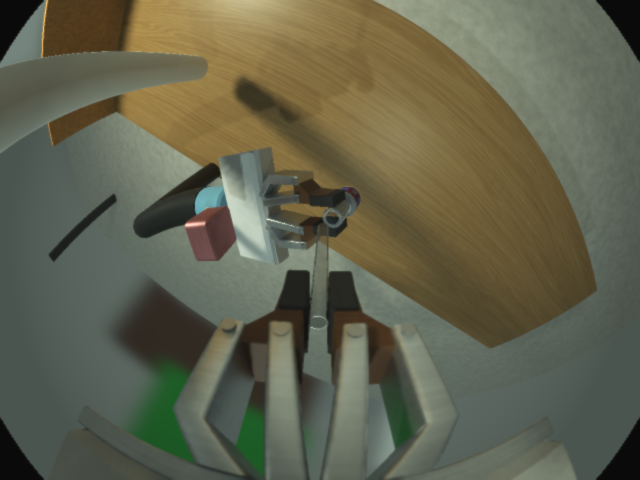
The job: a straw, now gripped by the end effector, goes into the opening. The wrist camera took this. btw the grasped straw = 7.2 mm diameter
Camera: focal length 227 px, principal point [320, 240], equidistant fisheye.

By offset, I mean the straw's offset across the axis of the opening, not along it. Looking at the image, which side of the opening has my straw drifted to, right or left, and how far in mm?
Right, 1.8 mm
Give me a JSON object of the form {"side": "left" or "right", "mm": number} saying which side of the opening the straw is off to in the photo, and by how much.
{"side": "right", "mm": 1.8}
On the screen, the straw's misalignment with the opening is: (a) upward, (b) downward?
(a) upward
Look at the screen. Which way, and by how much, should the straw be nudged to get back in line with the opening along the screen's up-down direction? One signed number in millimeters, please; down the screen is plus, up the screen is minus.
+3.6 mm
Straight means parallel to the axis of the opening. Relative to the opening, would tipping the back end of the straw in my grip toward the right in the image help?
No
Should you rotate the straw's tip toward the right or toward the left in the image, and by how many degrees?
Toward the right, 17°
